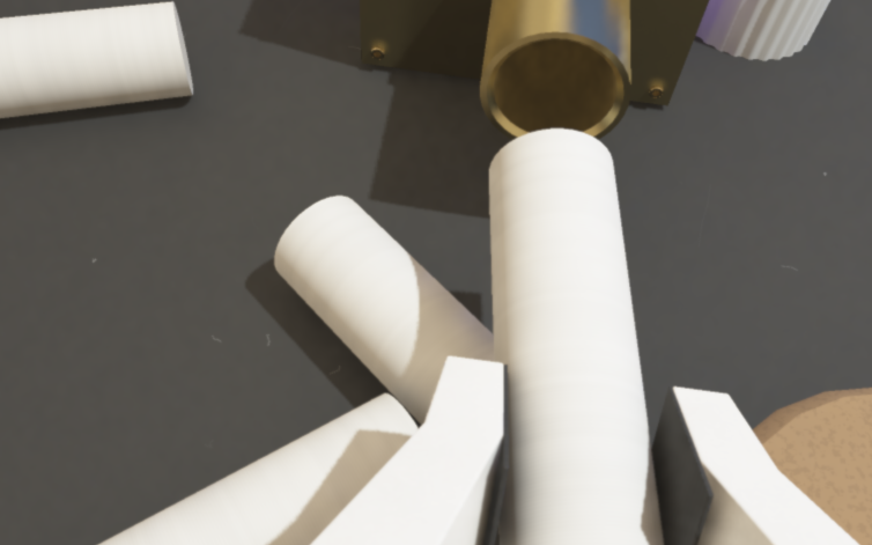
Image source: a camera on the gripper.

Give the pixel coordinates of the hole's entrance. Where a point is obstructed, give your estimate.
[554, 95]
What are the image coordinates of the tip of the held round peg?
[550, 173]
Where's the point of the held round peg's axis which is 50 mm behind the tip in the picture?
[567, 384]
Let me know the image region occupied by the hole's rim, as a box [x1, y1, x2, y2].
[493, 44, 616, 141]
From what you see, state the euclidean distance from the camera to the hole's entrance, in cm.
19.5 cm
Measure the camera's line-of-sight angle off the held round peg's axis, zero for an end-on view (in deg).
49.3°
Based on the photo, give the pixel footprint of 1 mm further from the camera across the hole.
3.4
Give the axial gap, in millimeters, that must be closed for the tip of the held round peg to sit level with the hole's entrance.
27.0 mm
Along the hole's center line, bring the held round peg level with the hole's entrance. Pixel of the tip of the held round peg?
[556, 88]
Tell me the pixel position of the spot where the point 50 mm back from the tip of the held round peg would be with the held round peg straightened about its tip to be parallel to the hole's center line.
[537, 376]
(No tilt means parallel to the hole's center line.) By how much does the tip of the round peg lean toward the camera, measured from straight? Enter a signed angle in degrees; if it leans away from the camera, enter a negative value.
2.9°
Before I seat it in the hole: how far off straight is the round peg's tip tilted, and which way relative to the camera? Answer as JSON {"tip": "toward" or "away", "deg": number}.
{"tip": "toward", "deg": 2.9}
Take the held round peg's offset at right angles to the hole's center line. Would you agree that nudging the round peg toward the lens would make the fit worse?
Yes
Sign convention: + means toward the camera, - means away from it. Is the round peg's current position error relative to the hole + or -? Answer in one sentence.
The error is +.
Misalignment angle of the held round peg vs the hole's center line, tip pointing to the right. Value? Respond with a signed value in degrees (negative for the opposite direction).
-6.3
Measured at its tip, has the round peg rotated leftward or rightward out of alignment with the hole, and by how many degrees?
Leftward, 6.3°
